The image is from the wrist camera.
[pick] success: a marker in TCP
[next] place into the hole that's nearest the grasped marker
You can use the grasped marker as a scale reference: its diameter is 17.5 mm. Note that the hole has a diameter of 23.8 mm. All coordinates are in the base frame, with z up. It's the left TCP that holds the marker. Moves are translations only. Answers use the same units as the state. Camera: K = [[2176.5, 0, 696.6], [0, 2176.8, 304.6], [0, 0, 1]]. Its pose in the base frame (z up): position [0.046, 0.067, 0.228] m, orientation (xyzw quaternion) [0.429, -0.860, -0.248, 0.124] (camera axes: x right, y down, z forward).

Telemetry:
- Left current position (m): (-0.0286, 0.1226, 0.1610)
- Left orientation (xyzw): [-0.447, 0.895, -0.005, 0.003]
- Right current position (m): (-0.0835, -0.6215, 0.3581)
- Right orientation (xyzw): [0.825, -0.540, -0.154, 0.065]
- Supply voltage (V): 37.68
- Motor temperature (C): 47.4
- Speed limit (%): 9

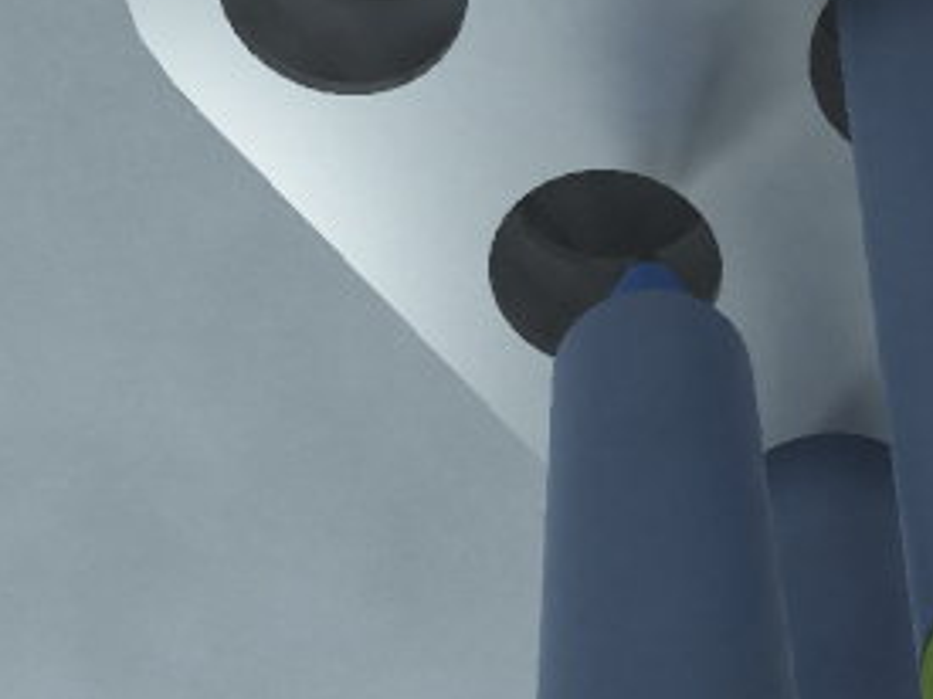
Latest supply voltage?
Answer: 37.68 V
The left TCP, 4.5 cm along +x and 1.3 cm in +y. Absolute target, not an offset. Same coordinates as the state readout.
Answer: (0.0164, 0.1356, 0.1610)
